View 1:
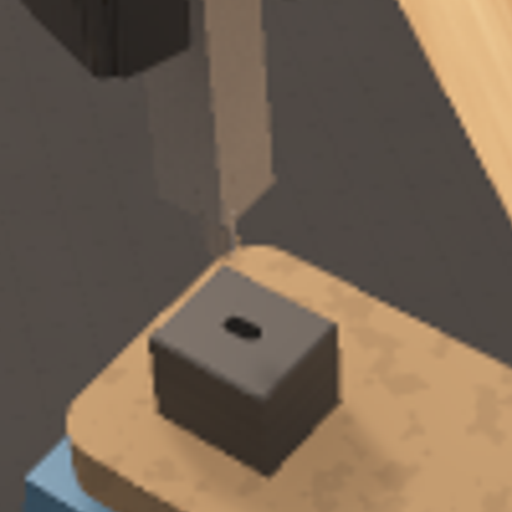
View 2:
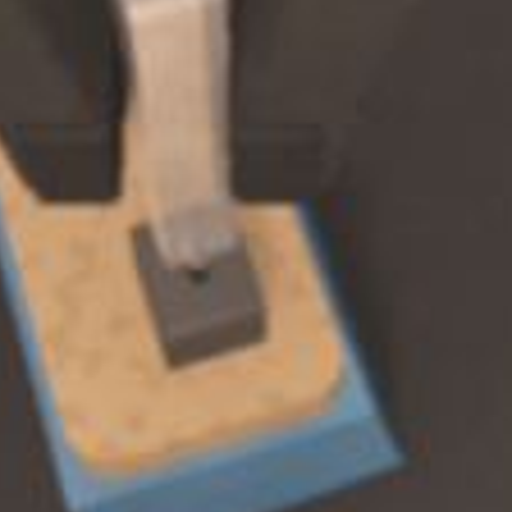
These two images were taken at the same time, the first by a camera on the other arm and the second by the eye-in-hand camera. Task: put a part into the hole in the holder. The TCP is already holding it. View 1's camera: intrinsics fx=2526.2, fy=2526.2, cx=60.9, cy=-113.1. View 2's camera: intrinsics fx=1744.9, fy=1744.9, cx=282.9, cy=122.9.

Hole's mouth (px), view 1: x=242, y=328
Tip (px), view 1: x=220, y=250
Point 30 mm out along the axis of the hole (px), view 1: x=225, y=125
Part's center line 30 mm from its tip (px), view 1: x=201, y=38
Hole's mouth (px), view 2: x=196, y=266
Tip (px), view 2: x=194, y=254
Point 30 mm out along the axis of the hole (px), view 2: x=183, y=161
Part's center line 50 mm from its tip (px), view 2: x=171, y=45
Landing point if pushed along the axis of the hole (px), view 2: x=197, y=285
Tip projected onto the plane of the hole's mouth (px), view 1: x=226, y=315

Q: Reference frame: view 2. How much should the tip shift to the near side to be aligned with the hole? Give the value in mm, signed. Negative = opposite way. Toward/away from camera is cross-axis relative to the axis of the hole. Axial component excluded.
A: -2.6

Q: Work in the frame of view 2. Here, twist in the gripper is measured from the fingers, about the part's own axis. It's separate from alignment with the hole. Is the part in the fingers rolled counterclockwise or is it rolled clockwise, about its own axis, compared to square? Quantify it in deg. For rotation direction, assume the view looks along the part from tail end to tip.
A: Hard to tell from this view: somewhere between 1° clockwise and 34° counterclockwise. A closer look or another angle would help.

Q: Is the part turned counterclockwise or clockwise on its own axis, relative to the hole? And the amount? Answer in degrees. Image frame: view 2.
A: Hard to tell from this view: somewhere between 19° clockwise and 16° counterclockwise. A closer look or another angle would help.
